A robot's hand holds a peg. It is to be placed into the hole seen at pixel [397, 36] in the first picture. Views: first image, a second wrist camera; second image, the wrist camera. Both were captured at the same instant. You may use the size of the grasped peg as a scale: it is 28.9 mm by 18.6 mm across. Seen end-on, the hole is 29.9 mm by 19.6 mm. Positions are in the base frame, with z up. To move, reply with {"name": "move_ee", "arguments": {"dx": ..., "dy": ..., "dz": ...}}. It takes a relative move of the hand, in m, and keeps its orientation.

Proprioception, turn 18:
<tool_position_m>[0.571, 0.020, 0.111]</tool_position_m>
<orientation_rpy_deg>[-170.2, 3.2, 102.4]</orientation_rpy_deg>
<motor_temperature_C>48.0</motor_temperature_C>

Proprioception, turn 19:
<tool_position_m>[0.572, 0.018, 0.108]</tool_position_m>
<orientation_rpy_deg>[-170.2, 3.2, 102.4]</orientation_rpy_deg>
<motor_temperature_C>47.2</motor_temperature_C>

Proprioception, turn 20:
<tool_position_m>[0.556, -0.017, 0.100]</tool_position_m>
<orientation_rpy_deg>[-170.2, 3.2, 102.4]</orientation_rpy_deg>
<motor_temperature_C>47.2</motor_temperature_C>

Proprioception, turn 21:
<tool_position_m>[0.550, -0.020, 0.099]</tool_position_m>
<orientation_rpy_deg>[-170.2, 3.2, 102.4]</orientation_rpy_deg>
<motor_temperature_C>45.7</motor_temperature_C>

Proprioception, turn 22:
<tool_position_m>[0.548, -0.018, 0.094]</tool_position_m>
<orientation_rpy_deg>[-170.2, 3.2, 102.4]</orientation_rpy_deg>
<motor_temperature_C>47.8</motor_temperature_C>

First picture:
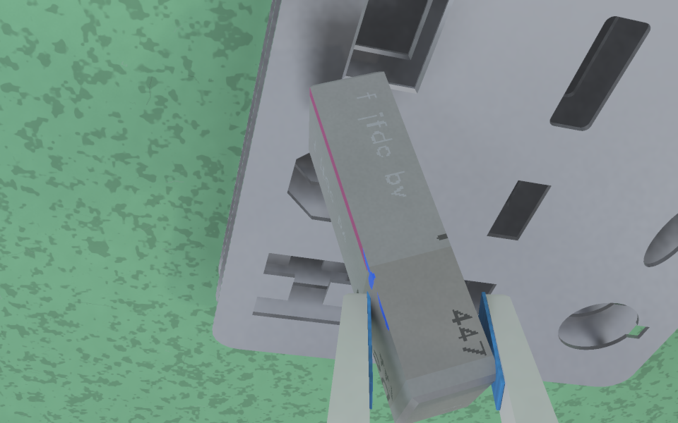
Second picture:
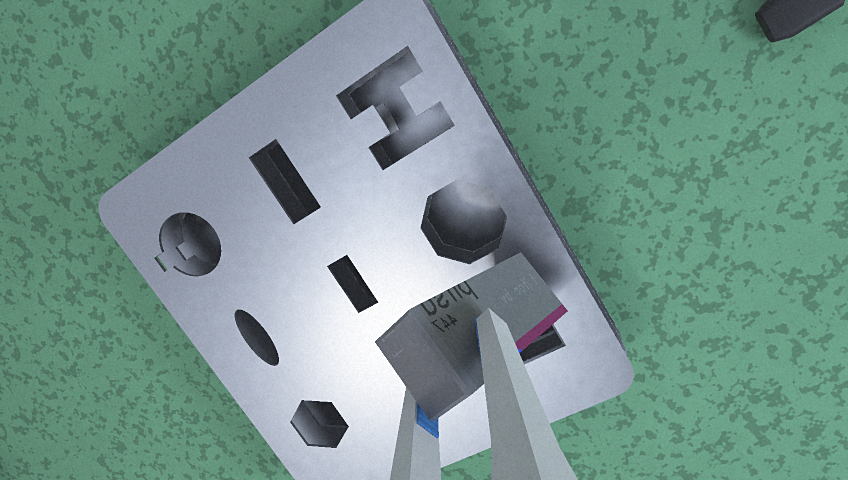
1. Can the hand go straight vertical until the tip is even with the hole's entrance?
{"name": "move_ee", "arguments": {"dx": 0.000, "dy": 0.000, "dz": -0.012}}

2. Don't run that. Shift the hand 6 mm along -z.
{"name": "move_ee", "arguments": {"dx": 0.000, "dy": 0.000, "dz": -0.006}}
